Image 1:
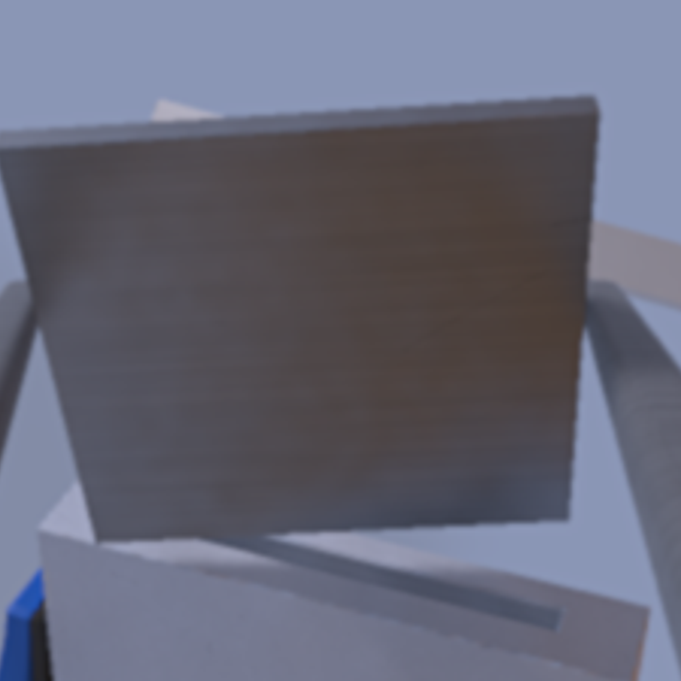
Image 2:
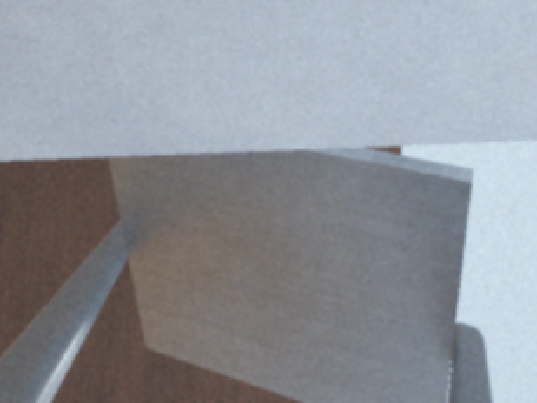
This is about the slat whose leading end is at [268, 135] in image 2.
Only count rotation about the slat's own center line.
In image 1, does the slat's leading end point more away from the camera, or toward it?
Away

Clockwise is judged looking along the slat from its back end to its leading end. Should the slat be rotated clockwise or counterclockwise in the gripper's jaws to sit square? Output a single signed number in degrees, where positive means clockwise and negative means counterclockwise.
0
